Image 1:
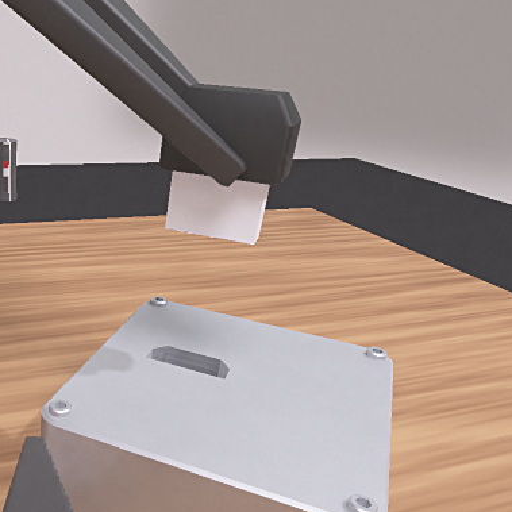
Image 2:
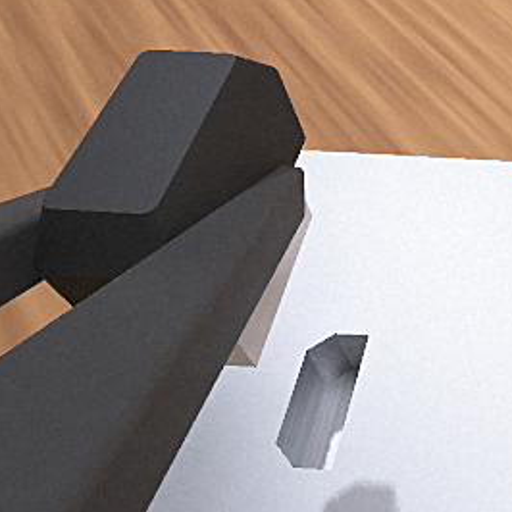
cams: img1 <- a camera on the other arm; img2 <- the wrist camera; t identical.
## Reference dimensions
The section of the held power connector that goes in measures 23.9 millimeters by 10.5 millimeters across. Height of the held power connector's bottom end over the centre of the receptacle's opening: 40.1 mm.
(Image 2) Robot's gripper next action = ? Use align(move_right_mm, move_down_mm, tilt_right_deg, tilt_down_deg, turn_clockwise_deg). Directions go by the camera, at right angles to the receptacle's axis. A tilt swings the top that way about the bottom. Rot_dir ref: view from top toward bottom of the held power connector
align(0.0, 0.0, 0, 0, 0)
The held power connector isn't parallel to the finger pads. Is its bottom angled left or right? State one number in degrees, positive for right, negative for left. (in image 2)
0.0
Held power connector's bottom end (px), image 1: [213, 231]
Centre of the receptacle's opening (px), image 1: [189, 360]
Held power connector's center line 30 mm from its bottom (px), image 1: [234, 112]
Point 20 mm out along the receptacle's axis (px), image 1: [200, 299]
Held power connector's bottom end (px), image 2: [250, 284]
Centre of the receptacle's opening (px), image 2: [321, 396]
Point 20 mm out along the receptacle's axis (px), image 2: [290, 347]
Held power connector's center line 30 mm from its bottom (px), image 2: [166, 153]
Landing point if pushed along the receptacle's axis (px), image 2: [321, 396]
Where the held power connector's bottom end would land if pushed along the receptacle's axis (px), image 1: [189, 360]
